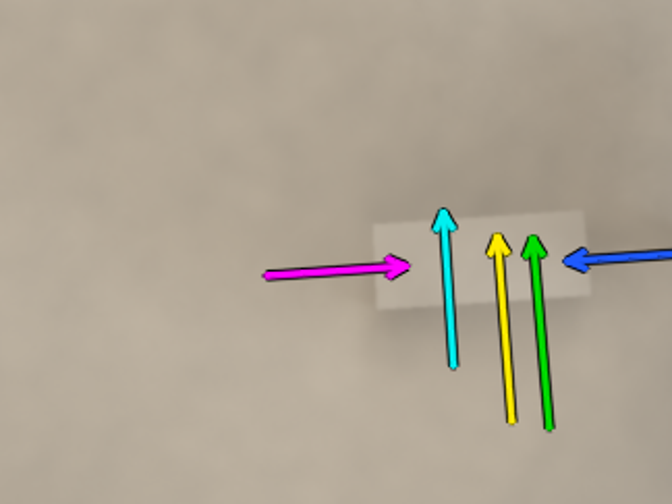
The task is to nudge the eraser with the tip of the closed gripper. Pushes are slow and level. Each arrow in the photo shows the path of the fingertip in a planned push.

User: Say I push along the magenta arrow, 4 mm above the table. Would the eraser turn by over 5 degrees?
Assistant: No.
